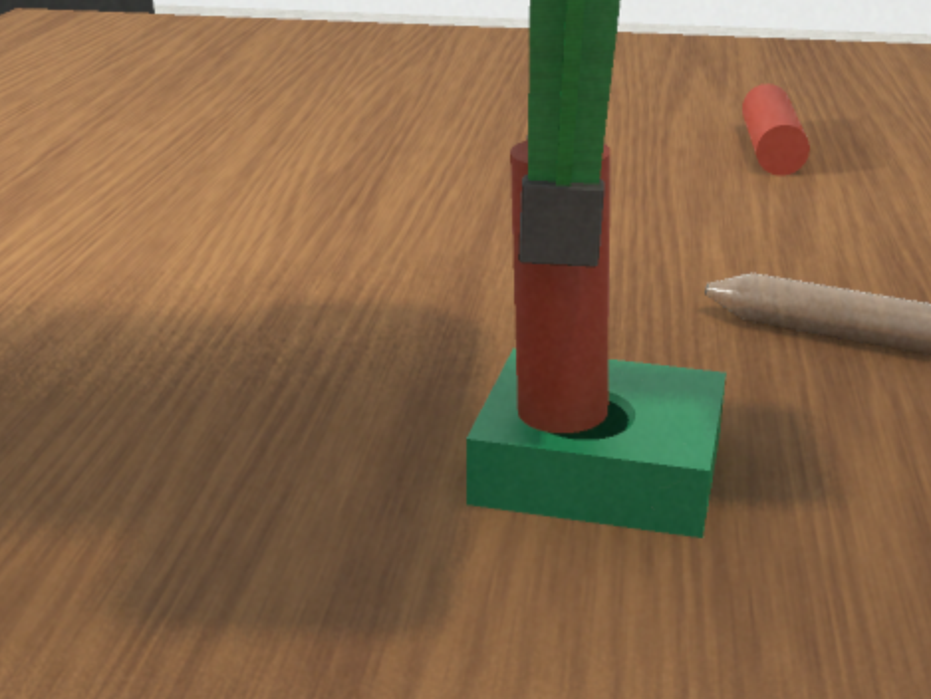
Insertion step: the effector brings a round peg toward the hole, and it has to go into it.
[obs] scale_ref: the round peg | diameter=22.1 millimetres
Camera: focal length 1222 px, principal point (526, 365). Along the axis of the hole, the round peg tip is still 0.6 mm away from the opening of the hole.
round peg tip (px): (562, 410)
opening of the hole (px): (582, 412)
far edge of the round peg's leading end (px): (563, 388)
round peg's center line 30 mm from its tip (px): (561, 298)
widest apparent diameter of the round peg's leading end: 90 px
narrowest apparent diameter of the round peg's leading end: 45 px
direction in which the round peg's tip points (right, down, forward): [0.02, 0.89, 0.46]
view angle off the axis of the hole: 60 deg
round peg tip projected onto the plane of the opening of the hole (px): (562, 412)
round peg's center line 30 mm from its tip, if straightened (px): (566, 298)
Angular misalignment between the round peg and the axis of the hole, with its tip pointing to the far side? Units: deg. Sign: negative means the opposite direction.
0
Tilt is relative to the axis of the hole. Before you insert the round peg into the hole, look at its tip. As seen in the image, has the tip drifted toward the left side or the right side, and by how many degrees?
The right side, 2 degrees
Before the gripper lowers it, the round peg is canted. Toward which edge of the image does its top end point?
Left
